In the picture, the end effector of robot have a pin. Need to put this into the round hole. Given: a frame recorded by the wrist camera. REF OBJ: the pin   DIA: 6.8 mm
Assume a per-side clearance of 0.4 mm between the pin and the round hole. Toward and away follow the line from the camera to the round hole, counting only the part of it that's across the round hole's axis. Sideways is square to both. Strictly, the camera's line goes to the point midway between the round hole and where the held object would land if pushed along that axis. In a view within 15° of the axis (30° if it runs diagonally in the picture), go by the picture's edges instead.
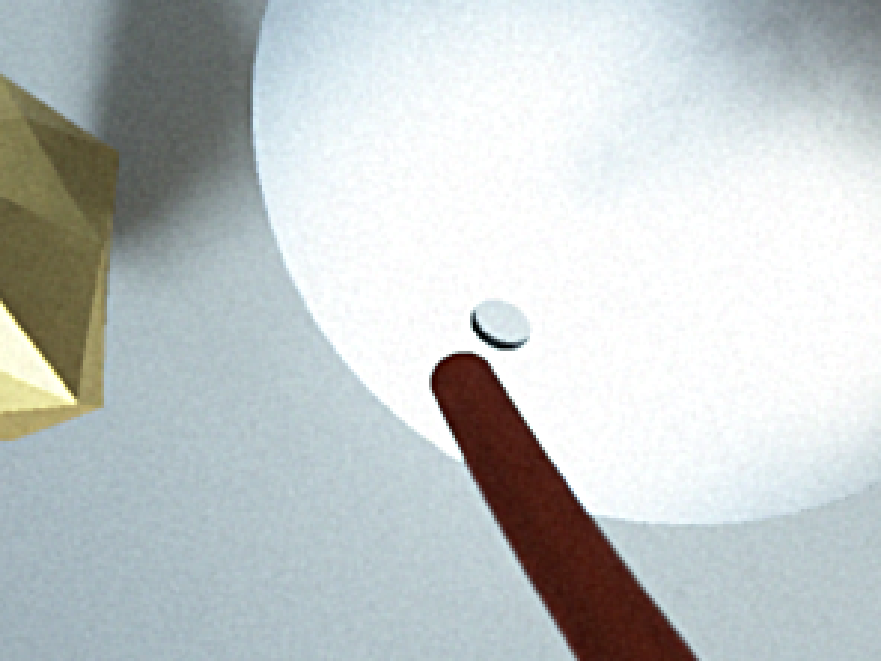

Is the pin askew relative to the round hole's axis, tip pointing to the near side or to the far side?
far side

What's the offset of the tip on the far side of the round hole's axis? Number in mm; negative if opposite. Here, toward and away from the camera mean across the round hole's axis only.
-6

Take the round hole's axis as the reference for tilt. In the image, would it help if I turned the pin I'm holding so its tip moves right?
Yes

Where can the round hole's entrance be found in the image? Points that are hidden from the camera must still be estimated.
(500, 325)

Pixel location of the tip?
(462, 380)

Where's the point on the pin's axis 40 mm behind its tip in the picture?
(636, 659)

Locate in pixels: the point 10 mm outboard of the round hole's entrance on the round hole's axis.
(476, 369)

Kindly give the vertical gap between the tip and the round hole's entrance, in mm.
21 mm

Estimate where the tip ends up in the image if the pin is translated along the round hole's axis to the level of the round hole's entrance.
(517, 282)
